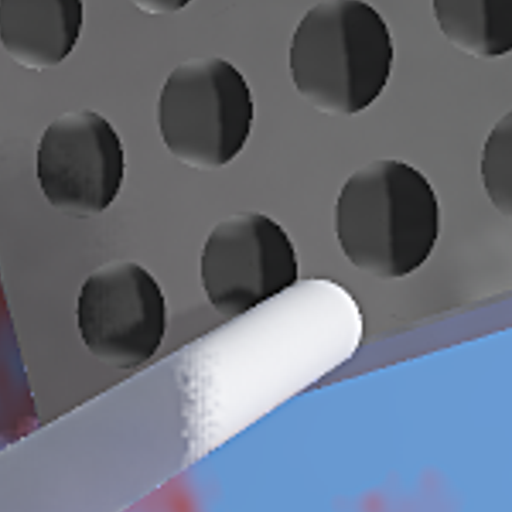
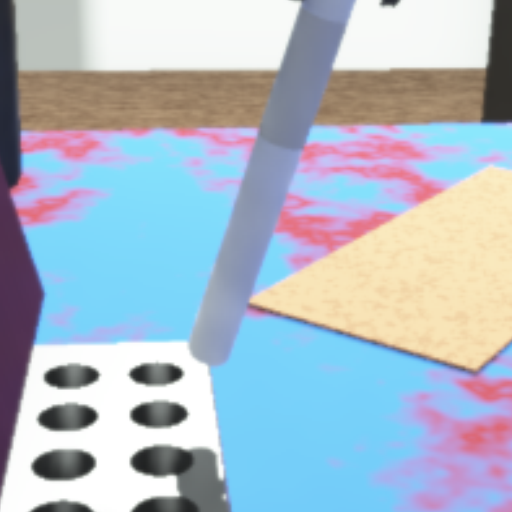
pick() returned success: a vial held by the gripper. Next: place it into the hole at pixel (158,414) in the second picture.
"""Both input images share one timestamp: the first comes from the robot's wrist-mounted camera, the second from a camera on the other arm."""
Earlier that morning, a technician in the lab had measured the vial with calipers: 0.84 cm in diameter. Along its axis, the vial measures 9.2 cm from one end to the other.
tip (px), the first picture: (326, 318)
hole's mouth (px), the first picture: (386, 219)
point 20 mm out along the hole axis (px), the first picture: (277, 217)
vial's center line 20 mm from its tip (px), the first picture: (191, 402)
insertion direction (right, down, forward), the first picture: [0.38, -0.07, 0.92]
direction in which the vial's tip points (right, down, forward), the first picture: [0.42, -0.35, 0.83]
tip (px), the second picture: (207, 354)
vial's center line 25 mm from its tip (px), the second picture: (245, 242)
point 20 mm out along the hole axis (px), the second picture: (158, 319)
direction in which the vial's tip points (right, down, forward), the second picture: [-0.32, 0.83, 0.45]
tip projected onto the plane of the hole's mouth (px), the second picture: (206, 417)
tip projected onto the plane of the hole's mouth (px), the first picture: (395, 311)
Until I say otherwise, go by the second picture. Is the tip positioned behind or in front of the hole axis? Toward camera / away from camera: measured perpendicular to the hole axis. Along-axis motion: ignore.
in front
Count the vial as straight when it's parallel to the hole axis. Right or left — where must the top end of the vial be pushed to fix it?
It must be pushed to the left.
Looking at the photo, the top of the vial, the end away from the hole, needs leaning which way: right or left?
left
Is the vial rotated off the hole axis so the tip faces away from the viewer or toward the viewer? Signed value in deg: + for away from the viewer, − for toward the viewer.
8
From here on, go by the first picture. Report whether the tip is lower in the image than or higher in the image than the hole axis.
lower
